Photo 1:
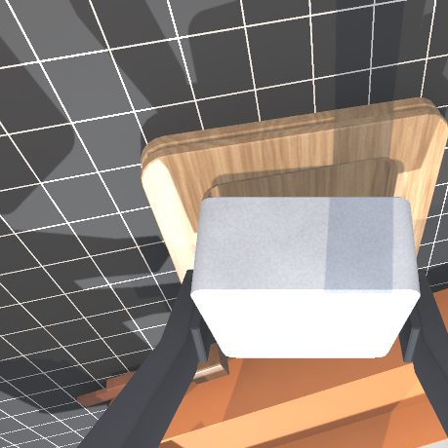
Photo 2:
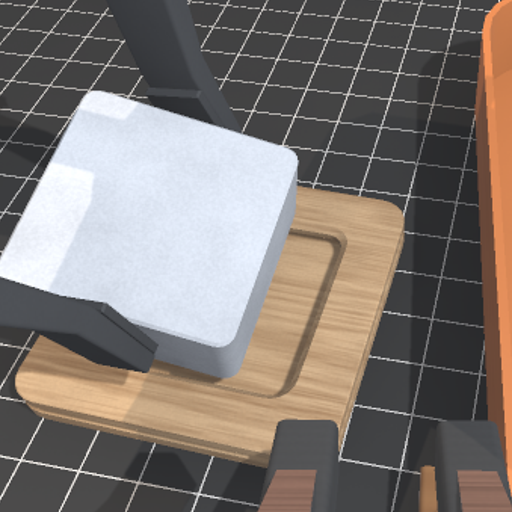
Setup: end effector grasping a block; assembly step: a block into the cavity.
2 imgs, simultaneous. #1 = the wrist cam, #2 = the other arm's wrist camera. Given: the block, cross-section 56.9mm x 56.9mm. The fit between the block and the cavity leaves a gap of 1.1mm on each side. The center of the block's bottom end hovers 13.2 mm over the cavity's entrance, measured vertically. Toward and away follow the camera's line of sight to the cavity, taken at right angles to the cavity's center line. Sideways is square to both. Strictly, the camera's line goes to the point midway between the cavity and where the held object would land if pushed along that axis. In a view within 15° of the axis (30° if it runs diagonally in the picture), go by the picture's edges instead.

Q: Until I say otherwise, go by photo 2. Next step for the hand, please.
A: Swing the block's tail end 2.2° to the left and 17.8° further from the camera, pivoting on its leading end. Shift the block 1.03 cm to the right and 0.48 cm nearer to the camera. Then push it straight in.

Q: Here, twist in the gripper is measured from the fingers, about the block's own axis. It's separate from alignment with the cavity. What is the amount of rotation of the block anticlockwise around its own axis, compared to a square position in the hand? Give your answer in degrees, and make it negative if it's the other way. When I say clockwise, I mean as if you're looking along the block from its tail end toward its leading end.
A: 0.0

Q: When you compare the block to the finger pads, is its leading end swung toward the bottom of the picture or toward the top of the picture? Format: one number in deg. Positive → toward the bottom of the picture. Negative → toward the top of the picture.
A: 0.0
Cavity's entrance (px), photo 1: [304, 240]
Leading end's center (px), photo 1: [305, 248]
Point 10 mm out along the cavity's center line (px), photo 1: [310, 261]
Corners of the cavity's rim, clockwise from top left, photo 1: [205, 191], [393, 159], [375, 276], [234, 304]
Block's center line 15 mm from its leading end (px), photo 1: [305, 290]
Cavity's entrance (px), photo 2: [220, 289]
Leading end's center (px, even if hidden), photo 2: [170, 259]
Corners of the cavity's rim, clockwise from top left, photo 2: [167, 202], [344, 233], [284, 395], [80, 353]
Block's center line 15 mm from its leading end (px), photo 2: [162, 235]
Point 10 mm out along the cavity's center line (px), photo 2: [213, 267]
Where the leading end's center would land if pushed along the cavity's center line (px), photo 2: [181, 289]
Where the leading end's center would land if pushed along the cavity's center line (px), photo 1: [296, 219]

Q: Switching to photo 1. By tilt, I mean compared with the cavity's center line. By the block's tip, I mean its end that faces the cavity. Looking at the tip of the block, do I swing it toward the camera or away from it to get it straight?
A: Away

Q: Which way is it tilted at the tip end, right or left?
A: right

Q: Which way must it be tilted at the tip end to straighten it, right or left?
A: left
